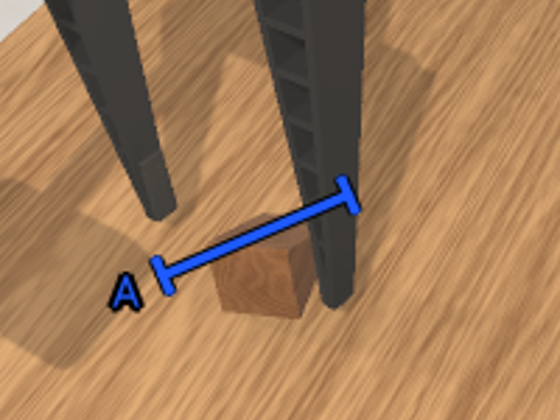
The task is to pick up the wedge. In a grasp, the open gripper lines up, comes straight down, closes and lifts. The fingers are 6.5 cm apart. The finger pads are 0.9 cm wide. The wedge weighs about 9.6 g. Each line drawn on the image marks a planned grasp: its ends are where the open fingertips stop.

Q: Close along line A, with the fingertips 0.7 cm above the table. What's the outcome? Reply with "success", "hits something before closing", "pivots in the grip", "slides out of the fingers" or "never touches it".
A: slides out of the fingers
